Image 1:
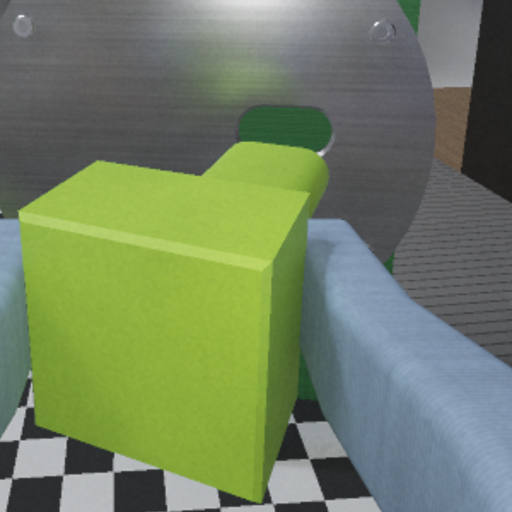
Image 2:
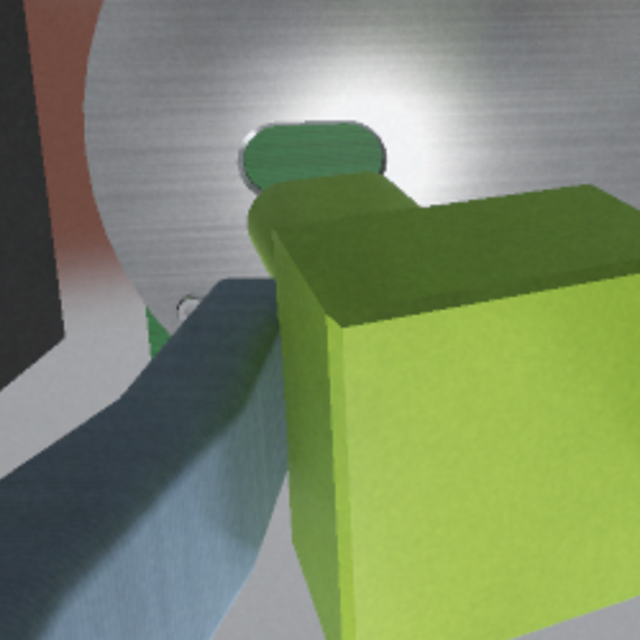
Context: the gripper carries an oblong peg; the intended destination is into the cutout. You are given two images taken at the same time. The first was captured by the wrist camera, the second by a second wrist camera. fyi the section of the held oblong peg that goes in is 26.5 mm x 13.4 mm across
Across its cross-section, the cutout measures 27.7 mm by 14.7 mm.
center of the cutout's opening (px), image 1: (285, 132)
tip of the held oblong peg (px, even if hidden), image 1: (276, 168)
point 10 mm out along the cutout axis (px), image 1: (286, 142)
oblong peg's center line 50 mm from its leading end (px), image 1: (208, 259)
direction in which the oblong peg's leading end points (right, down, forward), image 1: [0.40, -0.26, 0.88]
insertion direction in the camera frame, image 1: [0.13, -0.26, 0.96]
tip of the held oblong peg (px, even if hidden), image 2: (325, 212)
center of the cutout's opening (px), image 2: (313, 161)
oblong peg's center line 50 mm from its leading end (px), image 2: (426, 335)
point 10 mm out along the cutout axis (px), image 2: (310, 175)
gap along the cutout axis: 32 mm
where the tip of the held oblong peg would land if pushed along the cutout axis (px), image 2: (331, 159)
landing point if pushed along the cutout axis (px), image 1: (272, 132)
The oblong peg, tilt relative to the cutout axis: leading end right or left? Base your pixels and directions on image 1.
right
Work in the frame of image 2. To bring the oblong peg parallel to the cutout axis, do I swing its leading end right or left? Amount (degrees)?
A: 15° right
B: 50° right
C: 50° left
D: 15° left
A
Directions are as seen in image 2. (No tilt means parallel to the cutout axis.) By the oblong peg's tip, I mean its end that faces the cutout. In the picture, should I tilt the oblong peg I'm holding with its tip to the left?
No
